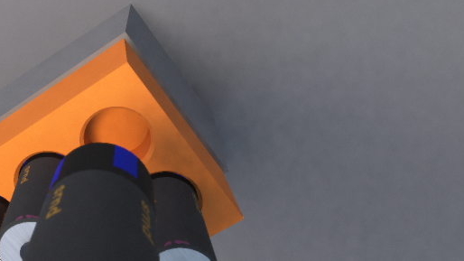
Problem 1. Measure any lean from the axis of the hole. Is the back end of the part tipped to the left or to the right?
left
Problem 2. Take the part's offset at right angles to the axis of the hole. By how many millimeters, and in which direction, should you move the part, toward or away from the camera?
24 mm away from the camera
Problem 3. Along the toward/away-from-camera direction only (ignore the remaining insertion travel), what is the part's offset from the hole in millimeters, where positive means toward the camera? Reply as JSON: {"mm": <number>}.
{"mm": 24}
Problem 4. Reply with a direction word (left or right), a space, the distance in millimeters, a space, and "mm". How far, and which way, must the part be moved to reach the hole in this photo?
right 6 mm
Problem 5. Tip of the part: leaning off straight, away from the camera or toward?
Away
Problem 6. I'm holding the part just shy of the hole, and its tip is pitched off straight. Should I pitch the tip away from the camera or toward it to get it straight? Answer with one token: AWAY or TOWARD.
TOWARD
